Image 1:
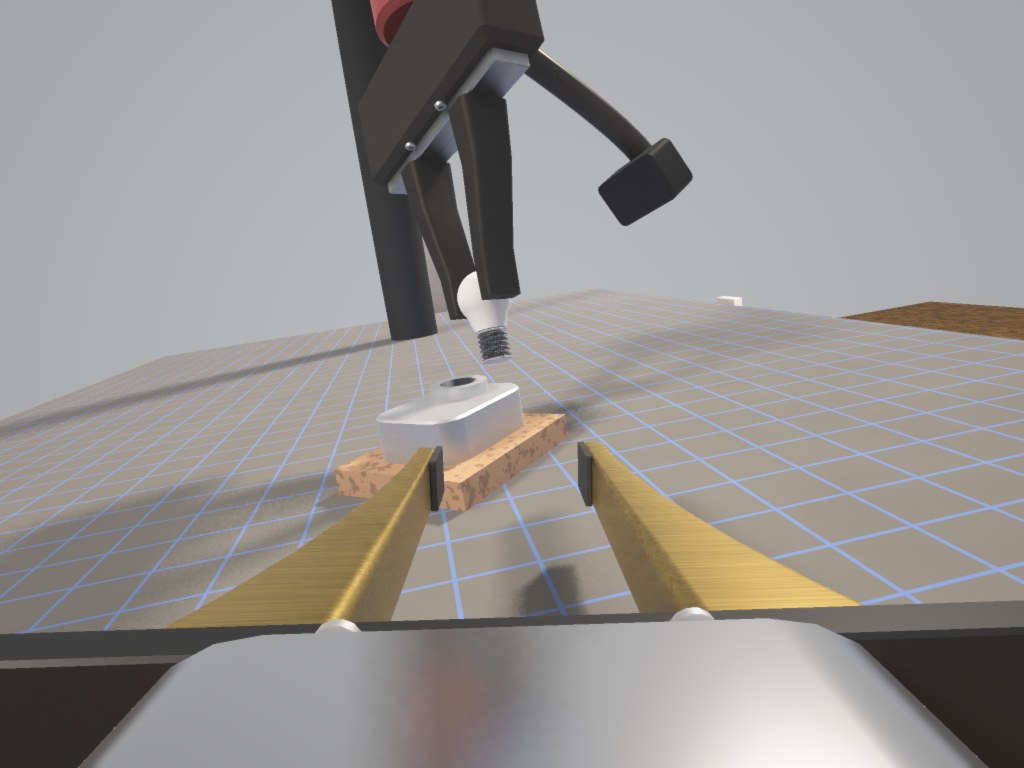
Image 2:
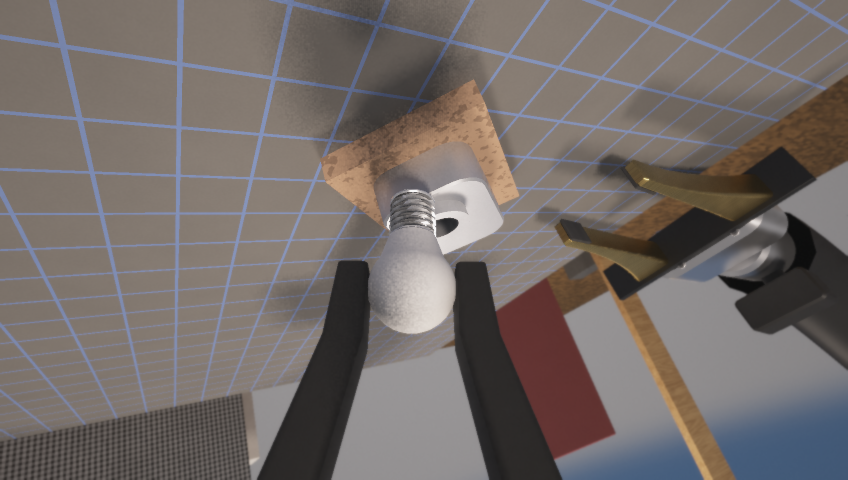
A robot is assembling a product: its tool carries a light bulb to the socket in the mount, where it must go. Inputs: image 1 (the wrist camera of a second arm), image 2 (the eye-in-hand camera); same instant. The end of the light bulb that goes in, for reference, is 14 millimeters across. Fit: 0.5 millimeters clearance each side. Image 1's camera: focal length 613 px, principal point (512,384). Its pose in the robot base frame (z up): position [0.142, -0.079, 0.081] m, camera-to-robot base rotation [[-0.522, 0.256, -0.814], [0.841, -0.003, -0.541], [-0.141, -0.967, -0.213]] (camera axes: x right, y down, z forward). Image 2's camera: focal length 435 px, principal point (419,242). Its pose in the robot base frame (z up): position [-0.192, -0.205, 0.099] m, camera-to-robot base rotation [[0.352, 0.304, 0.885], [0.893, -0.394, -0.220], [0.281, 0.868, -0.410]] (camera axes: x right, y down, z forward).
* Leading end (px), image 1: (497,360)
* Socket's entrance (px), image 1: (458,382)
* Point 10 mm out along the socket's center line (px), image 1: (454,358)
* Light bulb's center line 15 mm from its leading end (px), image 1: (490,328)
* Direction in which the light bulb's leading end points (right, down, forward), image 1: [0.20, 0.98, -0.09]
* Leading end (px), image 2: (412,201)
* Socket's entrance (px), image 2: (439,228)
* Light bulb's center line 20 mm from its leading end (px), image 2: (412,258)
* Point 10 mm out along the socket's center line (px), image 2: (447,252)
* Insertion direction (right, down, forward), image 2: [-0.28, -0.87, 0.41]
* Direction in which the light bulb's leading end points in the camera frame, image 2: [0.00, -0.85, 0.53]
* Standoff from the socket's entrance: 2.1 mm
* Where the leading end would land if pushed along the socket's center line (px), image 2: (410,196)
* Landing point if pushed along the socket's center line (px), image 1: (498,365)
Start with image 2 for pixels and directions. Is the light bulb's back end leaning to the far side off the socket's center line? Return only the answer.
No
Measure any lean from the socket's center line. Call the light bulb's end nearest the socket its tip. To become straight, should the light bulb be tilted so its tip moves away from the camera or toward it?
It should be tilted so its tip moves toward the camera.
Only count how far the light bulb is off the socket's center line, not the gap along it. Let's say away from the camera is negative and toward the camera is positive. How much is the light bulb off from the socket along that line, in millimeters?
+28.9 mm
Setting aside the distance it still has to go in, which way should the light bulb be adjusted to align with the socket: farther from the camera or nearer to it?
Farther
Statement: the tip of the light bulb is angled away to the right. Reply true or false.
true
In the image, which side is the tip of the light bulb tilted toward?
Right
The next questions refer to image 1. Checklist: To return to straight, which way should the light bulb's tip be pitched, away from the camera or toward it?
The tip should be pitched 17° away from the camera.
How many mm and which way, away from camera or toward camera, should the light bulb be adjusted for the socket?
23.4 mm toward the camera.
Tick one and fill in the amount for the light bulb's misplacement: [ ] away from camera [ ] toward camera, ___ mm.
Away from camera, 23.4 mm
